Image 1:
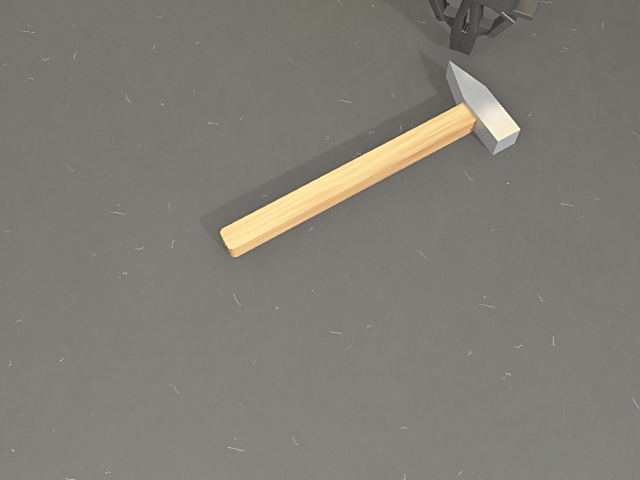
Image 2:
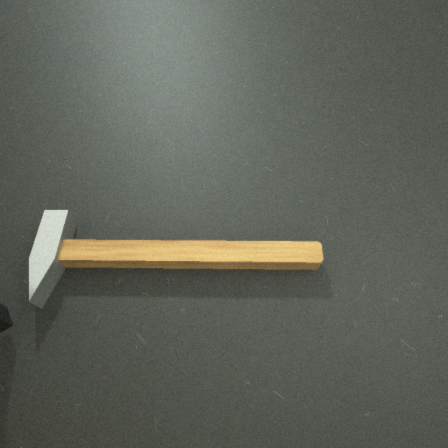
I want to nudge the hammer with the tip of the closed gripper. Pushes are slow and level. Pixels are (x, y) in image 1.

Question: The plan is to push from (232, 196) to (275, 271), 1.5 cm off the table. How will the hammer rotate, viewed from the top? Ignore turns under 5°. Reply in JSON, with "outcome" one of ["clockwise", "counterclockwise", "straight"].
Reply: {"outcome": "counterclockwise"}
